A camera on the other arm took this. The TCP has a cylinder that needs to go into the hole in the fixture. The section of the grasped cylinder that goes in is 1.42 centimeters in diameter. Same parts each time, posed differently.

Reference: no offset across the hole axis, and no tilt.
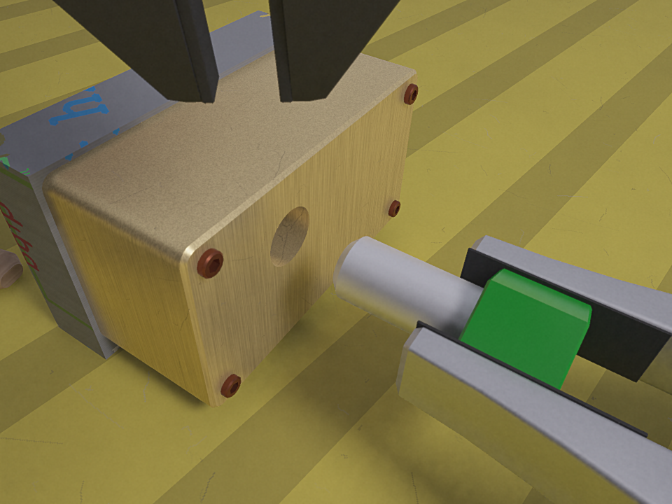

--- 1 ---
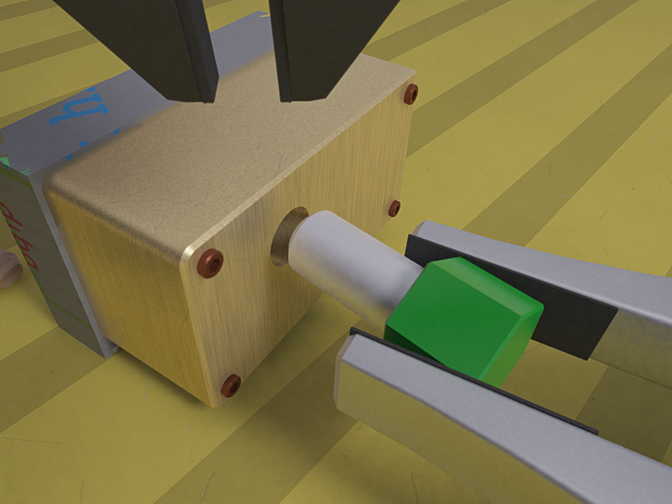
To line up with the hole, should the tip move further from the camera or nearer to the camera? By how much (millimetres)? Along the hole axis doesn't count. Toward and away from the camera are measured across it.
further, 5 mm
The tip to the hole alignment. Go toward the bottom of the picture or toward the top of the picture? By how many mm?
down, 1 mm
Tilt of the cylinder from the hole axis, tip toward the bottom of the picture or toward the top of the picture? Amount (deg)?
up, 6.9 degrees

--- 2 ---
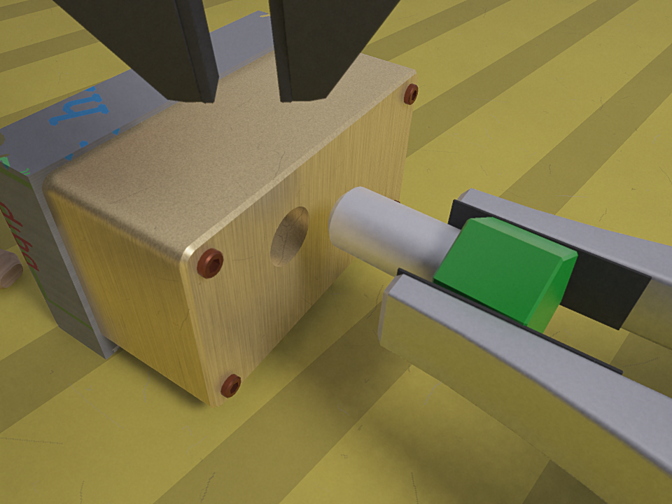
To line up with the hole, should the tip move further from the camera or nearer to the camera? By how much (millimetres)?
nearer, 3 mm
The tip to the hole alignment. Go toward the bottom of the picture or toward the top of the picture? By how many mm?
down, 9 mm
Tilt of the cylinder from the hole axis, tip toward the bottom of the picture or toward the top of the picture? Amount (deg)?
up, 2.0 degrees

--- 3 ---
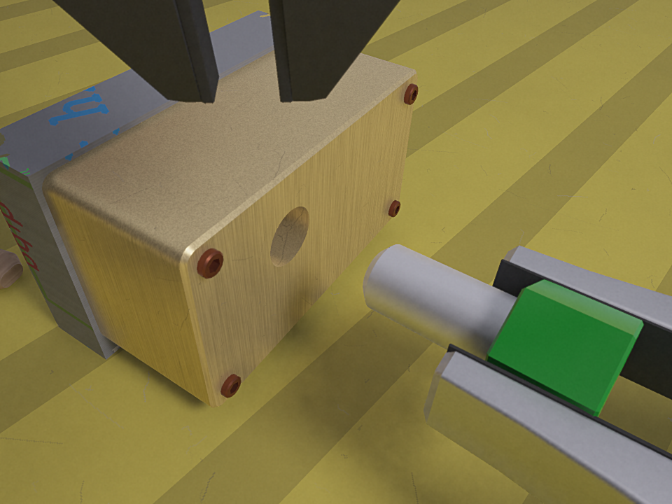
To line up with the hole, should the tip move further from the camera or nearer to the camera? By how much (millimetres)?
further, 1 mm
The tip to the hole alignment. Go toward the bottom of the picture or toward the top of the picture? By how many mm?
down, 1 mm

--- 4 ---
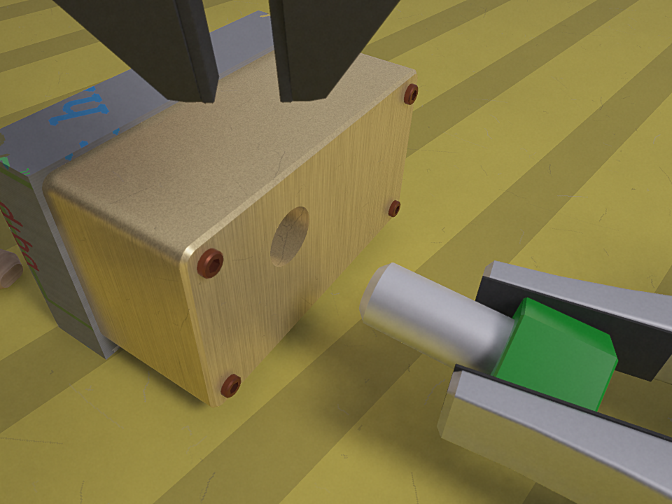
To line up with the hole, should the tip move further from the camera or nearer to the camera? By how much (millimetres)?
nearer, 3 mm
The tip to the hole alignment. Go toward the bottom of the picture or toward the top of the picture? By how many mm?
up, 3 mm
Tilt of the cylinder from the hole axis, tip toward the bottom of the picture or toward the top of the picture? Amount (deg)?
up, 0.2 degrees

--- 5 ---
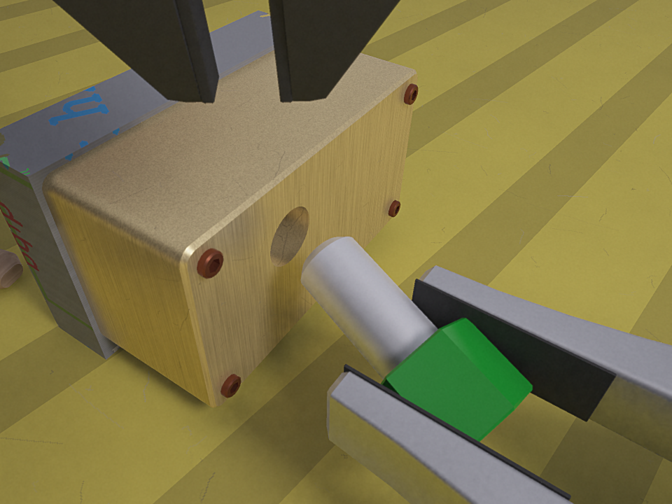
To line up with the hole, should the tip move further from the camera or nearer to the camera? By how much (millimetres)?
further, 3 mm
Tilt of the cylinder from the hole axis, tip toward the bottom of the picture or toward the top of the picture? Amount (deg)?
up, 21.0 degrees

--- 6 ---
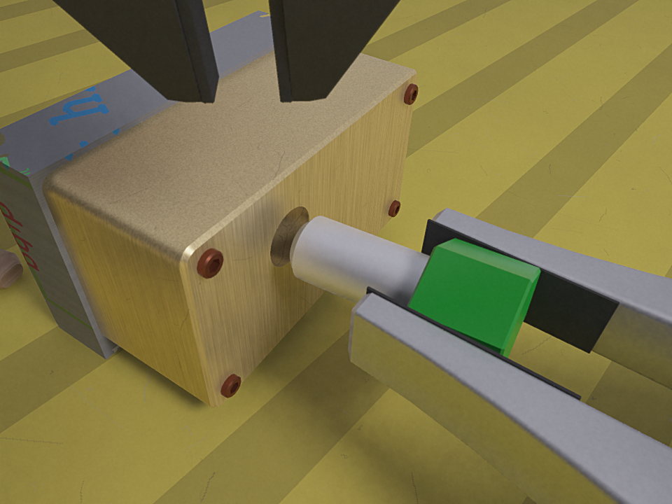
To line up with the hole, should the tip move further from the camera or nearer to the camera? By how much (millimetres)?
further, 2 mm
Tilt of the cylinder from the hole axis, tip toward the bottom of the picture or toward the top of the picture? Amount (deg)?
down, 3.4 degrees
